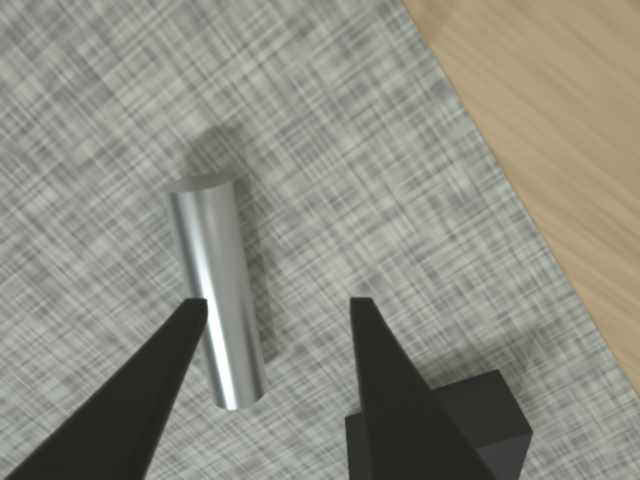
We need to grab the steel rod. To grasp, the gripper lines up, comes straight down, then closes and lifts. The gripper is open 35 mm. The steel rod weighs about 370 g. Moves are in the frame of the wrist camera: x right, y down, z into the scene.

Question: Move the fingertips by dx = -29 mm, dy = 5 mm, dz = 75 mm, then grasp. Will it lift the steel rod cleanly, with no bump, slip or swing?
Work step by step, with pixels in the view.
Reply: Open fingertips: (181, 292) and (267, 291)
Their height above the table: 12 mm
Way in: clear.
The fingers overlap it by 14 mm from their tips.
Width at the pads: 25 mm
Once gripped, the pads press on it about 5° from head-on.
Weight: about 370 g
Center of mass: (220, 295), 1 mm horizontally from the middle of where it's gripped
The pads can hold that.
Answer: Yes

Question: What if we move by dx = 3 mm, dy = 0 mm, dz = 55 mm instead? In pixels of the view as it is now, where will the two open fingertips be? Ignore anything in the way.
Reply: (252, 285) and (348, 284)

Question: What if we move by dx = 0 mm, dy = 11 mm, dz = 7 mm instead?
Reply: (215, 342) and (347, 341)
